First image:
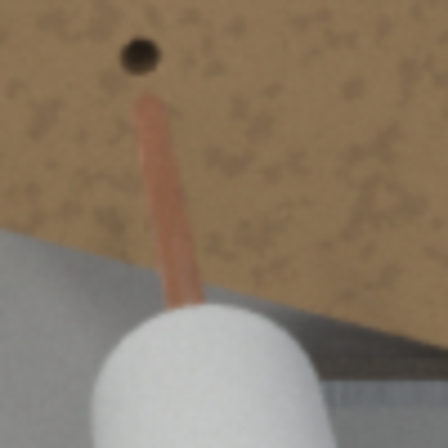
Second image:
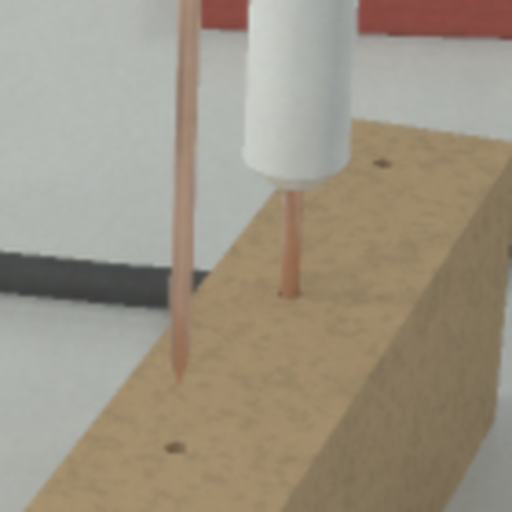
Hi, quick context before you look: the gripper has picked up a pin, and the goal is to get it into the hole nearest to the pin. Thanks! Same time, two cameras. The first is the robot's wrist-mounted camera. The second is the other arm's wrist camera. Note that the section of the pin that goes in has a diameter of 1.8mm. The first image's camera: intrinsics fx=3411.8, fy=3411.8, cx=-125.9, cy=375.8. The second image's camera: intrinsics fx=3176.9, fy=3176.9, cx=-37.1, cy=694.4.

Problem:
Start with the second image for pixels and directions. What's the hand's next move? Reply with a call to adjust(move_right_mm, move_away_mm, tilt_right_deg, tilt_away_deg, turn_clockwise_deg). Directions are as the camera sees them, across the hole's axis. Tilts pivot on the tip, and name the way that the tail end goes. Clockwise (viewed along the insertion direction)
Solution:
adjust(0.0, 0.1, 0, 0, 0)
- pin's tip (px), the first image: (145,94)
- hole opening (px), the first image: (140,58)
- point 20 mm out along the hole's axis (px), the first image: (164,185)
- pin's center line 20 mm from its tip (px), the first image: (171,229)
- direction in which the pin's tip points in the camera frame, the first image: [0.01, -0.40, 0.92]
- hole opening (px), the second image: (177,447)
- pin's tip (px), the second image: (178,384)
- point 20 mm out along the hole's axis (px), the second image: (183,236)
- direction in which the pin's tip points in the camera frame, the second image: [0.01, 0.84, 0.55]
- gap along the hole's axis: 6.2 mm
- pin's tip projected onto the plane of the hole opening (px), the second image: (177,448)
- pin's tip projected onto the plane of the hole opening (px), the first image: (138,57)
